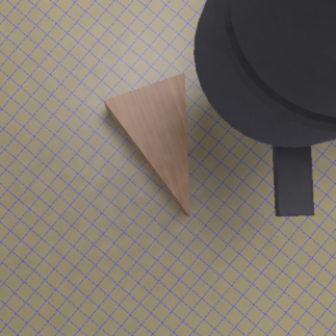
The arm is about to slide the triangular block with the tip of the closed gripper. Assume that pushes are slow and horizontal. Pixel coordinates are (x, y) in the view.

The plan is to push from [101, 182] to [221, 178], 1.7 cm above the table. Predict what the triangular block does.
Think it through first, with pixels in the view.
In the view, it goes mostly right.
The center of mass is at [158, 132].
The push's line passes below the center of mass.
Pushing right, below the center of mass, turns it counterclockwise.
Answer: It slides, and turns counterclockwise by about 40° (seen from above).
